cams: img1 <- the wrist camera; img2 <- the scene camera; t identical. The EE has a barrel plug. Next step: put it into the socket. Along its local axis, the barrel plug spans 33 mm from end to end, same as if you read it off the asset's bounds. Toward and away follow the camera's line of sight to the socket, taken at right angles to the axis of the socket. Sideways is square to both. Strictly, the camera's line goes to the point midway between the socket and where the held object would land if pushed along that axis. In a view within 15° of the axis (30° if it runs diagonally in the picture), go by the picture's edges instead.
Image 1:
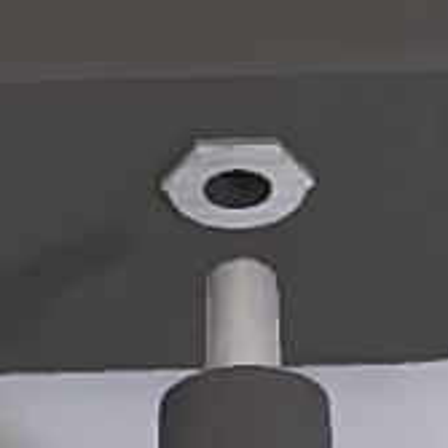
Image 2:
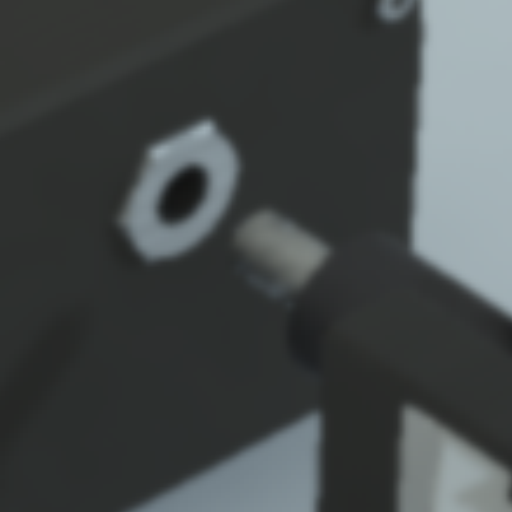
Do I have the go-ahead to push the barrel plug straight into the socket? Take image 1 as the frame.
Yes. It's lined up and straight, so guide it straight in.
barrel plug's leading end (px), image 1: (240, 271)
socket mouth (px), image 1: (237, 189)
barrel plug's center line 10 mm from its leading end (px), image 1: (244, 394)
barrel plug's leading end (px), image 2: (248, 237)
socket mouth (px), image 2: (182, 194)
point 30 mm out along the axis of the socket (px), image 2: (453, 376)
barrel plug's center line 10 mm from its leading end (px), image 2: (337, 297)
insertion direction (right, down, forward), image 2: [-0.57, -0.41, 0.72]
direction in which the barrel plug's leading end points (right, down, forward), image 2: [-0.57, -0.41, 0.72]
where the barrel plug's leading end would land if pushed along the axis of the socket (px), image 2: (183, 194)
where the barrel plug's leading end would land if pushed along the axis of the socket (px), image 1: (238, 189)
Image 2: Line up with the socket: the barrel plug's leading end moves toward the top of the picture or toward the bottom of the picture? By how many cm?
down, 0.01 cm
